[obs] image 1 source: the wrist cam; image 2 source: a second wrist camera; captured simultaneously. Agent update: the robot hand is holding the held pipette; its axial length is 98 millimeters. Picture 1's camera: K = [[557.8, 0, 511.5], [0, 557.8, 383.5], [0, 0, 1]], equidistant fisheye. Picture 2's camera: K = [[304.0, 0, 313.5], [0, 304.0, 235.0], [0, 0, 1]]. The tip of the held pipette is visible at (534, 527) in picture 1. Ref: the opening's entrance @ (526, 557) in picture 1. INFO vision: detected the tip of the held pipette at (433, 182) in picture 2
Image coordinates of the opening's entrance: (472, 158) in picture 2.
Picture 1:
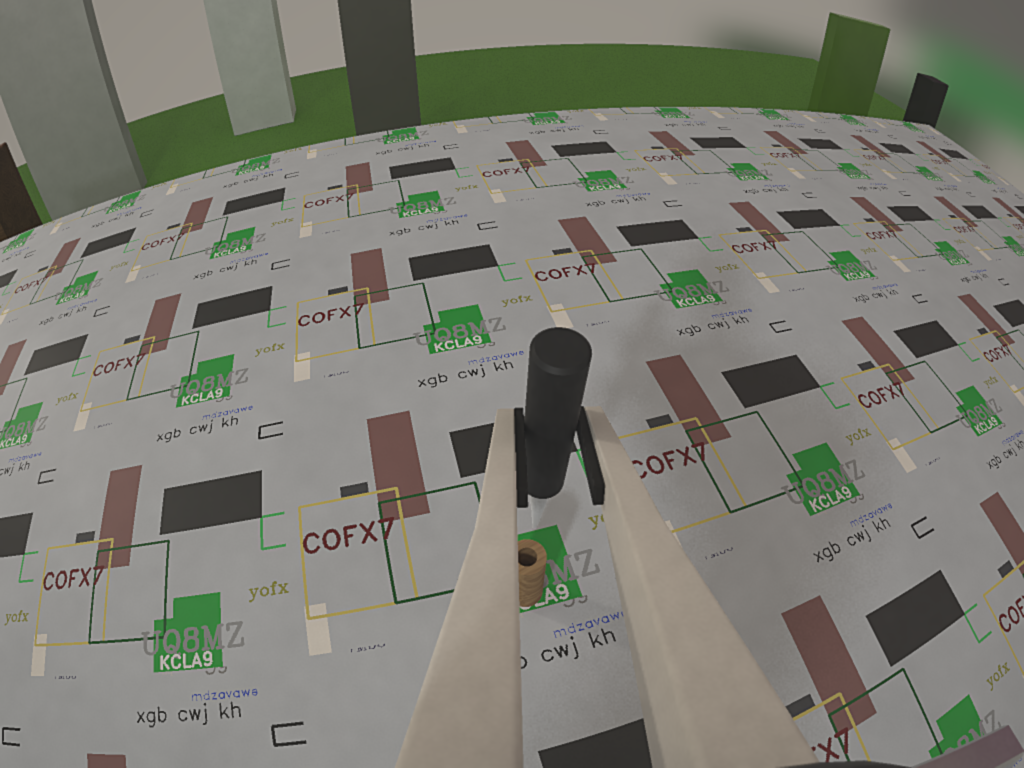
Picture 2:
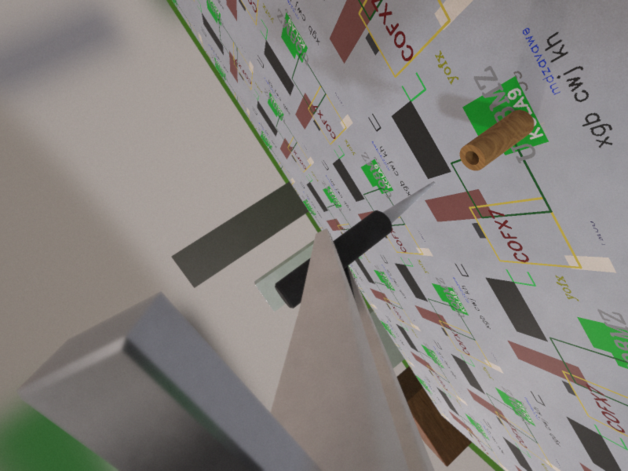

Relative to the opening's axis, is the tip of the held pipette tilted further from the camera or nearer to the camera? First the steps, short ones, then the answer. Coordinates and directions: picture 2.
Tip at (433, 182)
50 mm back along its center line: (364, 235)
If it were straight, that would be at (360, 235)
The difference has a component of 3.2 px nearer to the camera
At about 0.68 px/mm, that's 3.2 / 0.68 = 4.7 mm
Its tail end leans asin(4.7 / 50) = 5° that way, so its tip points further from the camera
=> further

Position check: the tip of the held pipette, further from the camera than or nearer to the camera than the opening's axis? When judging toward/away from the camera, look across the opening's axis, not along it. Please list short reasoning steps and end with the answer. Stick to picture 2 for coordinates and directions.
Picture 2: tip at (433, 182), opening at (472, 158)
Picture 1: tip at (534, 527), opening at (526, 557)
Let g be the gap along the axis, d the offset away from picture 2's camera, and s the offset downward in picture 2
s ≈ -1.2 mm
In picture 2 it looks 20.7 mm out along the axis: 0.75 g + 0.66 d = 20.7
In picture 1 it looks 2.3 mm across the axis (right is positive): -0.52 d - 0.86 s = 2.3
Solving: g = 29.7 mm, d = -2.4 mm
=> nearer
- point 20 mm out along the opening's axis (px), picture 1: (527, 535)
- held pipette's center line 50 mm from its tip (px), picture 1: (544, 460)
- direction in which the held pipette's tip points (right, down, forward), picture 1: [-0.02, 0.60, 0.80]
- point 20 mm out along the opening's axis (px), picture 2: (446, 176)
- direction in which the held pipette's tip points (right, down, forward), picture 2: [0.78, -0.55, 0.30]
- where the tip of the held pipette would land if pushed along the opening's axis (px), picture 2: (473, 154)
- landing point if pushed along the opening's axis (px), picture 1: (532, 560)

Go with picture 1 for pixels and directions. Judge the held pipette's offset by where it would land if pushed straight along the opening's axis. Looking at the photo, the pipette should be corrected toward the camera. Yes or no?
No

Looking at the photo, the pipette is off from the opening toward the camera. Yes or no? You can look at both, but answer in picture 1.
Yes

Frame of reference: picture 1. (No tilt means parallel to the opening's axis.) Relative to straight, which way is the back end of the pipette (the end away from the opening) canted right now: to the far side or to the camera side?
Camera side

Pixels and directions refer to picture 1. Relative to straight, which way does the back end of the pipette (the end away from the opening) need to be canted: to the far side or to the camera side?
Far side
